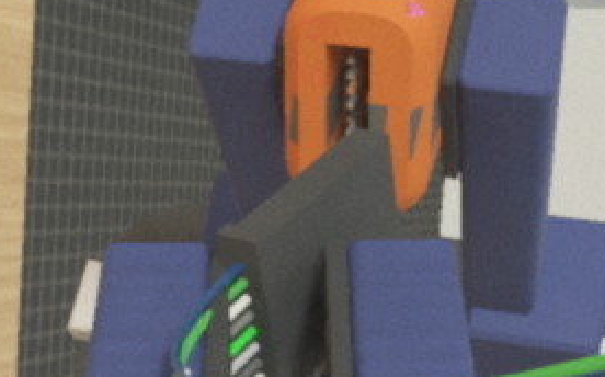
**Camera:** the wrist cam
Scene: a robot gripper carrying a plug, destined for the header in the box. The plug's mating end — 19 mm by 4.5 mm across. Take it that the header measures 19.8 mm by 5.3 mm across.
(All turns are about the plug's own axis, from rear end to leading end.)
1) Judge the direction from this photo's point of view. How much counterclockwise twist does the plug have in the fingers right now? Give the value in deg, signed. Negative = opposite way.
8.5
